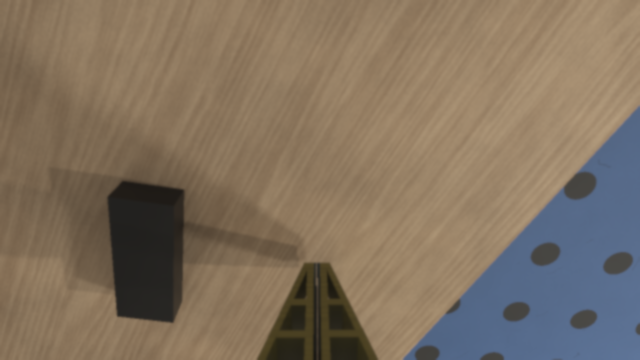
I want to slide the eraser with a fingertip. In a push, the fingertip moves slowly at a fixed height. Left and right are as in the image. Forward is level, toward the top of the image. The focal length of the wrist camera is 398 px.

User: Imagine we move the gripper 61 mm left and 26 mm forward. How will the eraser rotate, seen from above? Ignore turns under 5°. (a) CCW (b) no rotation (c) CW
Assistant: a

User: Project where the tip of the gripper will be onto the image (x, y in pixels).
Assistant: (136, 214)

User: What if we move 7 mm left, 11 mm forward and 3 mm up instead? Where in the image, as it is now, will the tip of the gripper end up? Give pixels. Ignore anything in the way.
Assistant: (297, 253)

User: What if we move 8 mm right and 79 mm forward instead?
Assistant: (343, 51)
